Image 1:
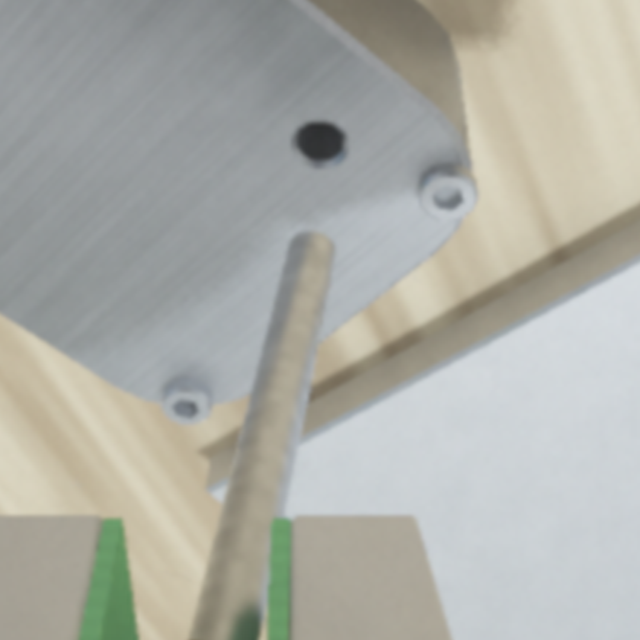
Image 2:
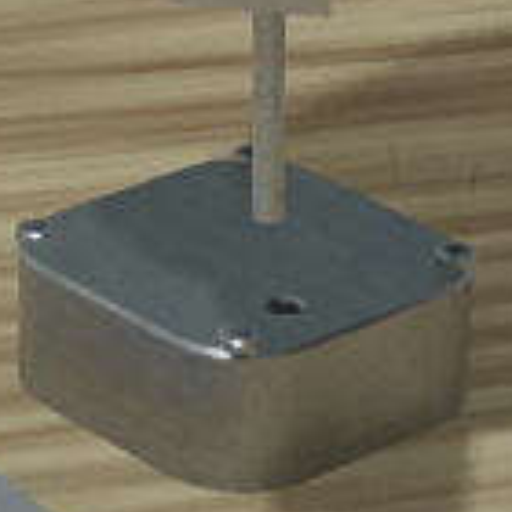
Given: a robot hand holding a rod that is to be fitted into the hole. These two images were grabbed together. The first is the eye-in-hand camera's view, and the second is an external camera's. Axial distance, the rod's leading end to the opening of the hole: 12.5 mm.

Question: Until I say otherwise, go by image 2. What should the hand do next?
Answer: Tilt the rod's back end 5° toward the viewer, pivoting on its leading end. Shift the rod 2 mm to the right. Then slide it straight in.
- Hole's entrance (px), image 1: [320, 145]
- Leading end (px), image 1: [312, 249]
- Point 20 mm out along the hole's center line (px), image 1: [306, 289]
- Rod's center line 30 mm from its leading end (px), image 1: [238, 577]
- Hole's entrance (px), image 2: [283, 305]
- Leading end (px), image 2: [268, 217]
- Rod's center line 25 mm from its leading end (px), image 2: [269, 29]
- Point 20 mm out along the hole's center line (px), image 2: [287, 165]
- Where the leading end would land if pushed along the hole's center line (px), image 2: [266, 304]
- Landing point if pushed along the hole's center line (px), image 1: [320, 164]
